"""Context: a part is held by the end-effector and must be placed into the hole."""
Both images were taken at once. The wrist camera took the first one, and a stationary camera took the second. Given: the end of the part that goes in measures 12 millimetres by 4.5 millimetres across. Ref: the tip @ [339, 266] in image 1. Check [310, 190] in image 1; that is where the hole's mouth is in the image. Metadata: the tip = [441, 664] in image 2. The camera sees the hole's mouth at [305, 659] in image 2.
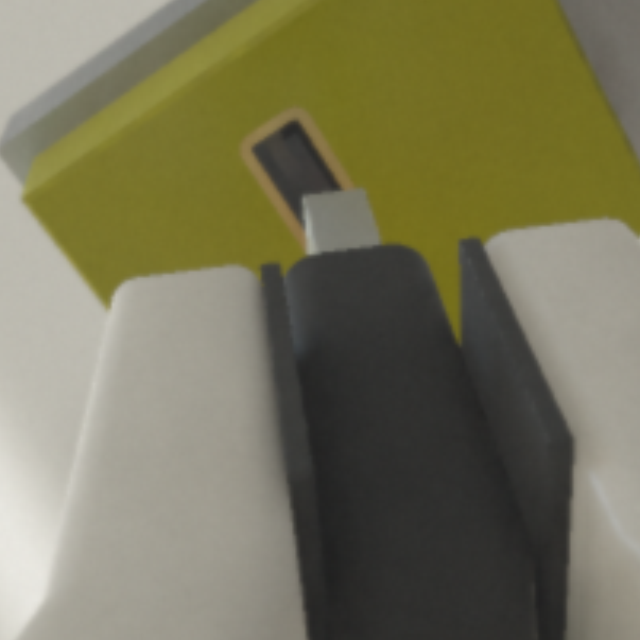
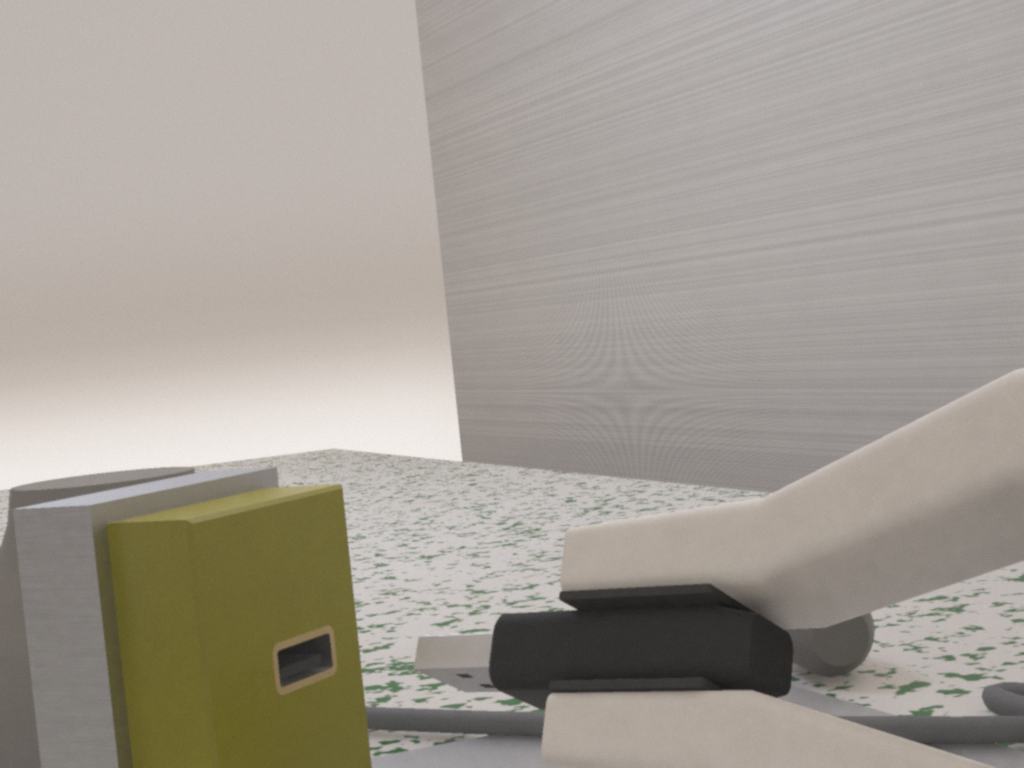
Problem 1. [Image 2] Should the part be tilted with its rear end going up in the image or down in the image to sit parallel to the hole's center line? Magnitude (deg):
1 degree down
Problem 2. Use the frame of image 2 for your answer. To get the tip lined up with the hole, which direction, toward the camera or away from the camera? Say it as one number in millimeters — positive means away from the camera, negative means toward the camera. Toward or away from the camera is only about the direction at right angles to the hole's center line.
-0.7
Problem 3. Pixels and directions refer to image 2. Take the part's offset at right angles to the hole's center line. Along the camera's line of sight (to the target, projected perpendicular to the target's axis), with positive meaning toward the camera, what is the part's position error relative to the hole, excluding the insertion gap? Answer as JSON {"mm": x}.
{"mm": -0.7}
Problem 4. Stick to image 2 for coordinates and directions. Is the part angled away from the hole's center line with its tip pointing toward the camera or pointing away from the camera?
away
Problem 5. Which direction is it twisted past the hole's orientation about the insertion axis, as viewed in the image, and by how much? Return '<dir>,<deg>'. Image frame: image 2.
clockwise,27
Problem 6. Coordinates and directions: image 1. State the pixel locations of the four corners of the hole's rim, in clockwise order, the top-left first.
[249, 147], [296, 116], [369, 230], [323, 259]
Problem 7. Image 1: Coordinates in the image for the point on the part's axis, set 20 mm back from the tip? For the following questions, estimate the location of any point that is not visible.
[374, 410]
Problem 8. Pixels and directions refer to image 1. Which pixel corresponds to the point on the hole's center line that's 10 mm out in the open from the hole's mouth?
[320, 228]
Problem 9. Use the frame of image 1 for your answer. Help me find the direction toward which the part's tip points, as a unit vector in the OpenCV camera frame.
[-0.04, -0.58, 0.81]
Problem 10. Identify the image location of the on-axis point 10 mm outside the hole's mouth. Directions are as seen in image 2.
[368, 659]
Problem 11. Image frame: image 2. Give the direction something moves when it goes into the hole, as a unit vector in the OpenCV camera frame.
[-0.88, 0.07, 0.47]
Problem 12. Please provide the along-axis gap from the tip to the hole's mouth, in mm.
20.7
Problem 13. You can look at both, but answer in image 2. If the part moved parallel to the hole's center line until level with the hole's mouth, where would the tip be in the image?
[308, 664]
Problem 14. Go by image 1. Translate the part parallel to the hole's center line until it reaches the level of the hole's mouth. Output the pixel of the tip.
[314, 180]
